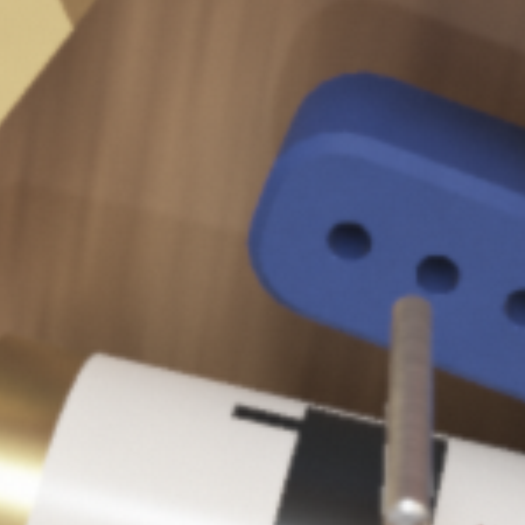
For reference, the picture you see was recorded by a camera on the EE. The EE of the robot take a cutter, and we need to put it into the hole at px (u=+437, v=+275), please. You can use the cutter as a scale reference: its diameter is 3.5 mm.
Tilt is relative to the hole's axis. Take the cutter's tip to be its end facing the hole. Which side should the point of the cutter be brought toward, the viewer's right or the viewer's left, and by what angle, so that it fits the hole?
The viewer's right, 6°
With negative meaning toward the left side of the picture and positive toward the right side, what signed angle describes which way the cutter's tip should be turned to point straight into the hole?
+6°
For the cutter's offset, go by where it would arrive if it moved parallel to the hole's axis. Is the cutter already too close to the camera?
Yes
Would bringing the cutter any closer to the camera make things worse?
Yes
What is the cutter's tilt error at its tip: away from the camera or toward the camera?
The tip is off by 4° toward the camera.
